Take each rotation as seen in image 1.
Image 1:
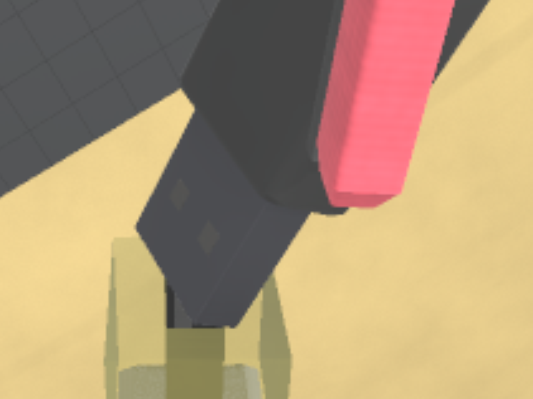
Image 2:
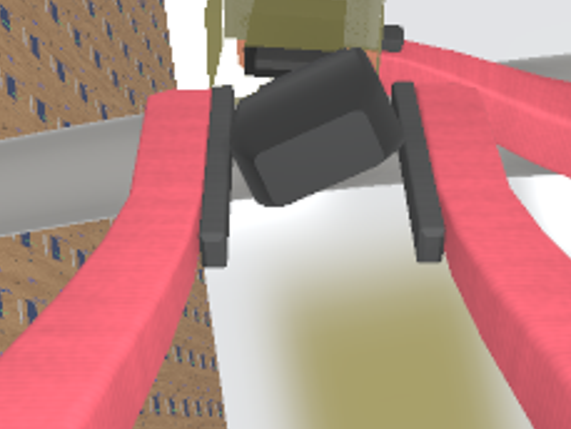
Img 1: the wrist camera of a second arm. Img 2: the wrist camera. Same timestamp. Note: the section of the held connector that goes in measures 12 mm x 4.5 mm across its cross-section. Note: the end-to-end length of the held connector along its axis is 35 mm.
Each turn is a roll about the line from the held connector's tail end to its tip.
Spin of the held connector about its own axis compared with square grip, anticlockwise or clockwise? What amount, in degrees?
24° anticlockwise

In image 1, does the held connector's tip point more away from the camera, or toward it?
away
